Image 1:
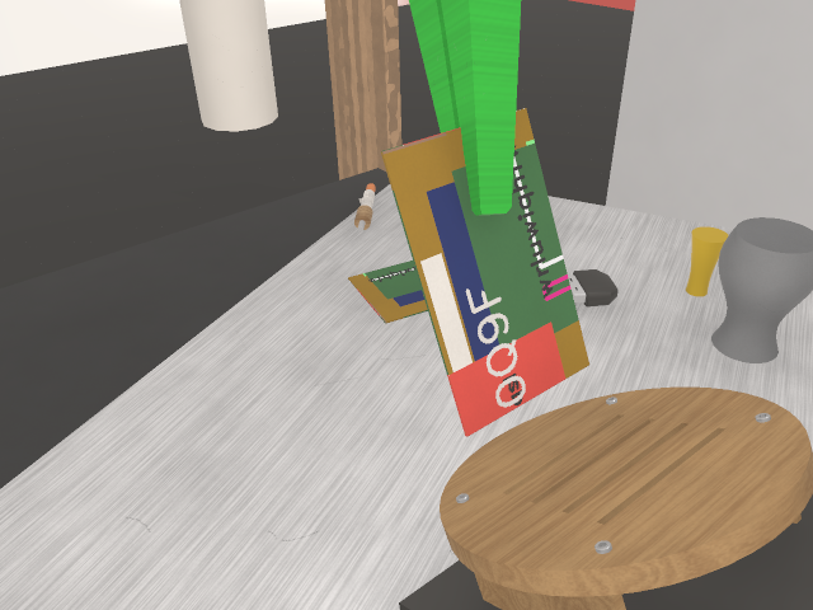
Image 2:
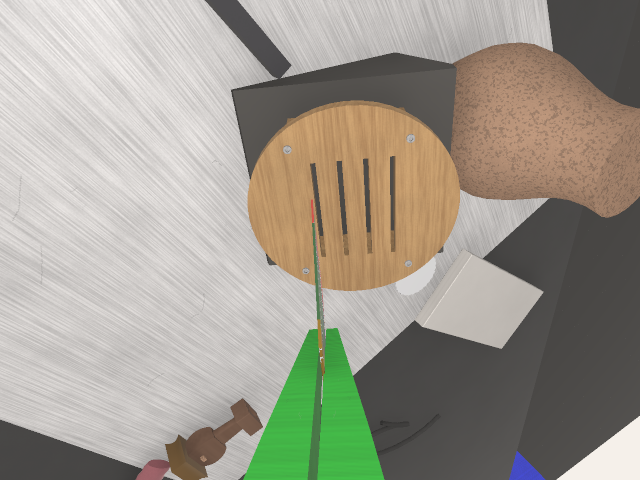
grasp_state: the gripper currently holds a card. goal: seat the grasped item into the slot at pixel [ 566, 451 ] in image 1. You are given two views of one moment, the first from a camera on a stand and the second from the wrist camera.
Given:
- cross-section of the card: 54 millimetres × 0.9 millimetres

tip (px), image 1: x=531, y=398
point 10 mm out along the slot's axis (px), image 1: x=558, y=423
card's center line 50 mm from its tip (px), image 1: x=490, y=247
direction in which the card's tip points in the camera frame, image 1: [0.28, 0.93, 0.22]
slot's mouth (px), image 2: x=318, y=213
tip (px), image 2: x=317, y=248
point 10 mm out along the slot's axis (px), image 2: x=318, y=223
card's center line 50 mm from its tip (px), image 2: x=322, y=323
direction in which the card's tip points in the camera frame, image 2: [-0.04, -0.56, 0.83]
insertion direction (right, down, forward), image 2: [0.01, -0.56, 0.83]
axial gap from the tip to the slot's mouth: 21.7 mm
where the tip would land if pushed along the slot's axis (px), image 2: x=317, y=224
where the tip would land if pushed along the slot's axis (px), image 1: x=550, y=460
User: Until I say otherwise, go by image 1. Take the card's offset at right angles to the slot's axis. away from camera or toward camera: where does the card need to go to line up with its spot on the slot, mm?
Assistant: away from camera, 3.3 mm
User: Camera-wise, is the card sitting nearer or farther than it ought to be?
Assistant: nearer
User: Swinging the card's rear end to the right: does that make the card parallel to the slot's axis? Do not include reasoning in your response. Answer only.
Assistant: no
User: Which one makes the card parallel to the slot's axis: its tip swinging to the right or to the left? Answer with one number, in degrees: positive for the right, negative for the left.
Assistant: +1.9
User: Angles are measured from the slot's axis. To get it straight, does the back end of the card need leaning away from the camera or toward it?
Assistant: Away from the camera
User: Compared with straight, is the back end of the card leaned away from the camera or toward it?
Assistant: Toward the camera
